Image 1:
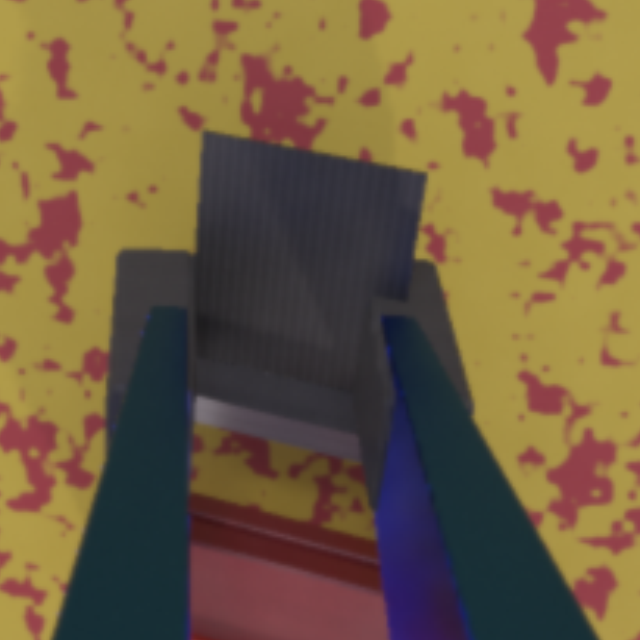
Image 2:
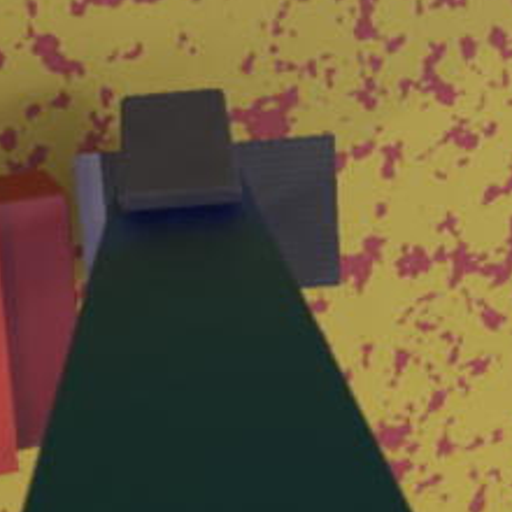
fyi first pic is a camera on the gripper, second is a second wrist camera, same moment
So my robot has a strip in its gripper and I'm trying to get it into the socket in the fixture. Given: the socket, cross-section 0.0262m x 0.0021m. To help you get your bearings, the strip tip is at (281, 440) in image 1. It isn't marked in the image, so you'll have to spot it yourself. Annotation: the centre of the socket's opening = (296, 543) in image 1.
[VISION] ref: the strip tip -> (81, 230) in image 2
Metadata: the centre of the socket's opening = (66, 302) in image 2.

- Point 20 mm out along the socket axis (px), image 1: (330, 379)
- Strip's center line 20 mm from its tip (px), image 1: (295, 306)
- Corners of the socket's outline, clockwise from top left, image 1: (189, 510), (411, 570), (409, 577), (184, 516)
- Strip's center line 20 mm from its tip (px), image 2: (208, 221)
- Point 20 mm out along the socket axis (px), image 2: (193, 278)
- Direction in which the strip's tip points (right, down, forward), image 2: [-0.99, 0.08, 0.07]
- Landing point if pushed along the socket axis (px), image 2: (41, 237)
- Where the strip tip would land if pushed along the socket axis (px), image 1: (271, 489)

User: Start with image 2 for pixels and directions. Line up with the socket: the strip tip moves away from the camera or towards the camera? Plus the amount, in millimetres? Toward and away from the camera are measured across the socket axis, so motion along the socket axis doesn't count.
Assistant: 10.2 mm towards

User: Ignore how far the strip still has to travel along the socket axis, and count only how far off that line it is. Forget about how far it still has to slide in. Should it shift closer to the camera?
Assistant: Yes

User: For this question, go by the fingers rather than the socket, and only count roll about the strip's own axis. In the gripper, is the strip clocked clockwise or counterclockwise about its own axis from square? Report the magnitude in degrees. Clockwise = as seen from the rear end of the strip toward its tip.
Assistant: 18.1° clockwise

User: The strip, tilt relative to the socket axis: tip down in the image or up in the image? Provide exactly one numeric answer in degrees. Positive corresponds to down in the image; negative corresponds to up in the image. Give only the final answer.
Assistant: -5.5

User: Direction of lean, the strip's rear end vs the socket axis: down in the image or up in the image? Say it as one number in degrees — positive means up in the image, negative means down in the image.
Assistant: -5.5

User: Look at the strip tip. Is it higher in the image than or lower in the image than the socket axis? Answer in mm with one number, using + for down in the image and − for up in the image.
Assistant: -10.2

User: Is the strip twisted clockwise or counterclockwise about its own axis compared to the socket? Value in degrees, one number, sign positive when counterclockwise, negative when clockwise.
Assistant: -1.7

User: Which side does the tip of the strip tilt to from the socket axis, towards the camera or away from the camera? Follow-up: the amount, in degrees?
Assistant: 18.5° away

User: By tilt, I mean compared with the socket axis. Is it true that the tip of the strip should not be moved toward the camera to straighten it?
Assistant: No

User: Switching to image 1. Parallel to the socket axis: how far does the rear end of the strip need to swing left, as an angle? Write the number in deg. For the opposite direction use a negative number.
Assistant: -3.7

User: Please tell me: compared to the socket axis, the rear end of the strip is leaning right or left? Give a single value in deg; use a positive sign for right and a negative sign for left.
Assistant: -3.7

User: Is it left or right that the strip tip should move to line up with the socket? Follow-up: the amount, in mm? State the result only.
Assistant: 4.2 mm right

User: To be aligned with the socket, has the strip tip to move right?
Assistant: Yes
